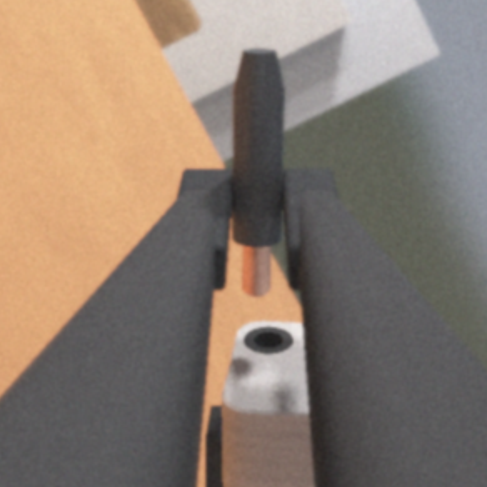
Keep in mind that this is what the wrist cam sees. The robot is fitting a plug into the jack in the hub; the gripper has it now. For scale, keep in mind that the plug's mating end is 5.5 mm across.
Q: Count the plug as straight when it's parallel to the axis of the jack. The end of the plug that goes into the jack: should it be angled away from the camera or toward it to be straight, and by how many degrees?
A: Away from the camera, 5°

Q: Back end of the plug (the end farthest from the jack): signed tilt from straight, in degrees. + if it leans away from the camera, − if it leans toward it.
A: 5°

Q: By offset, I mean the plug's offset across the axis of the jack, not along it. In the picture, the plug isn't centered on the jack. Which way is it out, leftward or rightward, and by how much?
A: Leftward, 2 mm
